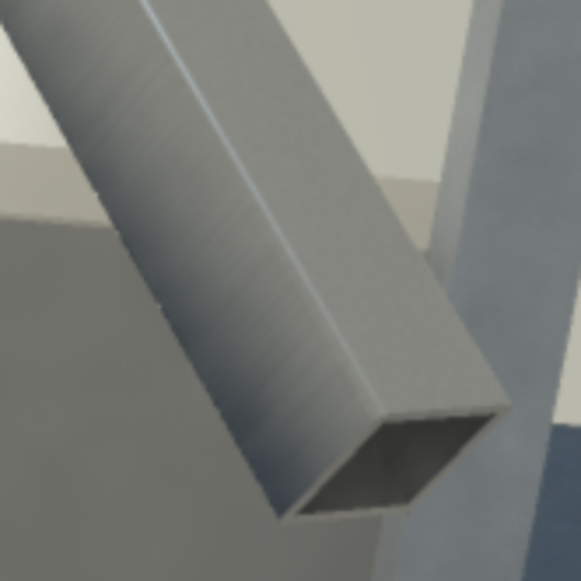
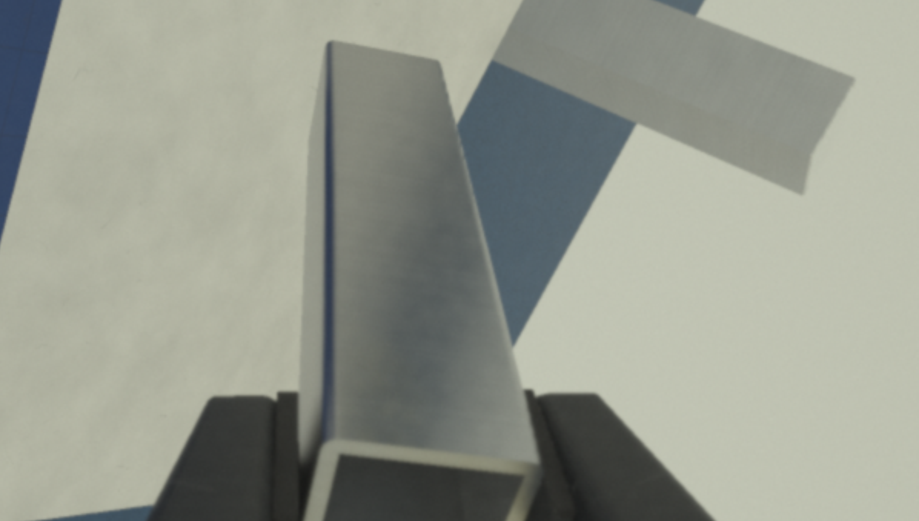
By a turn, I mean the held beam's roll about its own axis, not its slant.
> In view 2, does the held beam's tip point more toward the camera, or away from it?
away
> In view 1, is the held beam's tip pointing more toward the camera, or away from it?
toward
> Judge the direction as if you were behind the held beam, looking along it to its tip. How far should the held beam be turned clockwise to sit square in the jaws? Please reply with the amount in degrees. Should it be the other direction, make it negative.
-9
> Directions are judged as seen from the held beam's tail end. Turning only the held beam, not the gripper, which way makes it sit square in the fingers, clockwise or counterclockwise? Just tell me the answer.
counterclockwise
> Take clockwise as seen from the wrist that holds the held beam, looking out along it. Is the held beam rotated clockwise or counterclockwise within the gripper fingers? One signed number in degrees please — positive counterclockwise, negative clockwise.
-9
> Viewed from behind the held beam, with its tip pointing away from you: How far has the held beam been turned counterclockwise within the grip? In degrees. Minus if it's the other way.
-9
